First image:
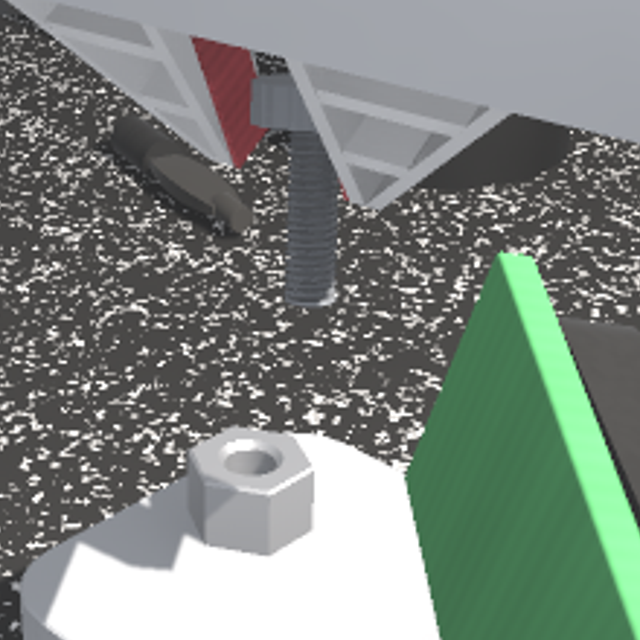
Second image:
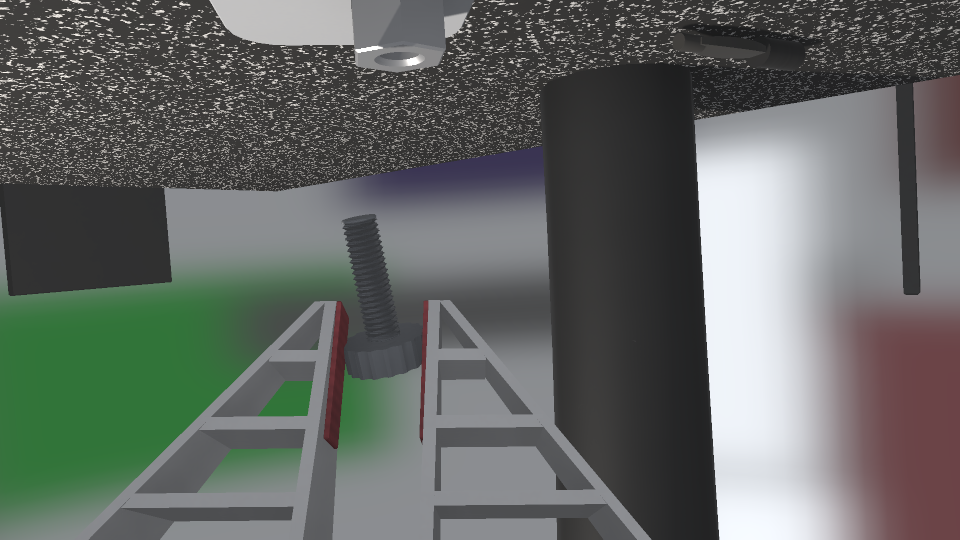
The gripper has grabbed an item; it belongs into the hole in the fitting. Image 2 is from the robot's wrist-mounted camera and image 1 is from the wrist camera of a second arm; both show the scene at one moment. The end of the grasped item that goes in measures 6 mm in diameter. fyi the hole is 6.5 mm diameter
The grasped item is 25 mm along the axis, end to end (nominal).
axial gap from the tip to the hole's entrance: 2.53 cm
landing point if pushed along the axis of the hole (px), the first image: (302, 483)
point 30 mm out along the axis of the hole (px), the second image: (412, 243)
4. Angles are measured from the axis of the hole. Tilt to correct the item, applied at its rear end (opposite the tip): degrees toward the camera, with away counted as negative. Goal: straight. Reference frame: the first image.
12°
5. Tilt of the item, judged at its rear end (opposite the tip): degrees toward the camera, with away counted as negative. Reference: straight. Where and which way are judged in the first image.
-12°
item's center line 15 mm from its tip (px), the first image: (313, 172)
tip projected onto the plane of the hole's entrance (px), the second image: (347, 60)
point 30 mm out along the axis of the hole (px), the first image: (253, 243)
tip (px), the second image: (358, 217)
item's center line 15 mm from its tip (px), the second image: (377, 304)
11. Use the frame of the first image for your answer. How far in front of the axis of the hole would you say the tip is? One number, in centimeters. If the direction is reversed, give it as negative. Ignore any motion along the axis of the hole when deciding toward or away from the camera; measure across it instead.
+0.53
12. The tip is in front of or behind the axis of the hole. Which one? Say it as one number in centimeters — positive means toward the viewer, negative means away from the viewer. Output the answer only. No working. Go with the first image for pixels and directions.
+0.53
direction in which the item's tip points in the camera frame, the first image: [0.02, 0.97, 0.26]
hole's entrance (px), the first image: (250, 457)
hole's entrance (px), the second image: (399, 59)
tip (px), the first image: (309, 300)
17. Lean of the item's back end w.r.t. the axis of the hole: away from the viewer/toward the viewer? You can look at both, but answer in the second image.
away
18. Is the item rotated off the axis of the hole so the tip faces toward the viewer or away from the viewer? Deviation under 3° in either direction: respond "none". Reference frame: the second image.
toward
